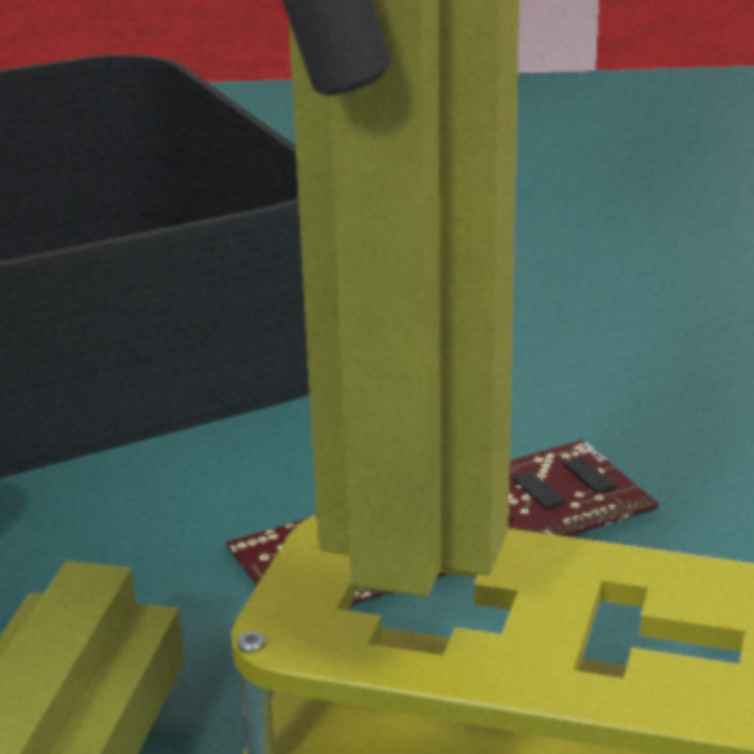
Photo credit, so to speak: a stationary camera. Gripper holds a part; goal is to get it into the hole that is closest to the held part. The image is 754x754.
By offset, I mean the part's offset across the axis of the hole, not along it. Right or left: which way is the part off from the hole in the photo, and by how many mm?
Left, 2.3 mm
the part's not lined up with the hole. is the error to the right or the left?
to the left
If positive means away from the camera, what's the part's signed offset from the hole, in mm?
-8.3 mm
